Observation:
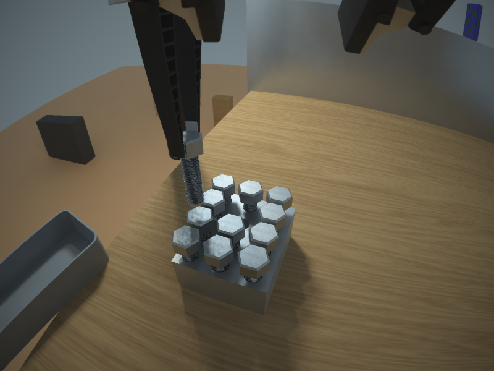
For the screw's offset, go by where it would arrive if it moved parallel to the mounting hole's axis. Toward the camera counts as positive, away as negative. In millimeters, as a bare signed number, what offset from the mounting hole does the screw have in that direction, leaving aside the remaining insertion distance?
7.9
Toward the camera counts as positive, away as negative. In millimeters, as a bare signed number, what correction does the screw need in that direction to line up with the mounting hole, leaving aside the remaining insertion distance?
-7.9
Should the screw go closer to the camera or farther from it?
Farther
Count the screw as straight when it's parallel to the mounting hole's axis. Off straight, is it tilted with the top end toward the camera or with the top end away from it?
Top away
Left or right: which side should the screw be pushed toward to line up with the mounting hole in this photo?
right
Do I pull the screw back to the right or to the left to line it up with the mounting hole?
right
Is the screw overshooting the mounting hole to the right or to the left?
left
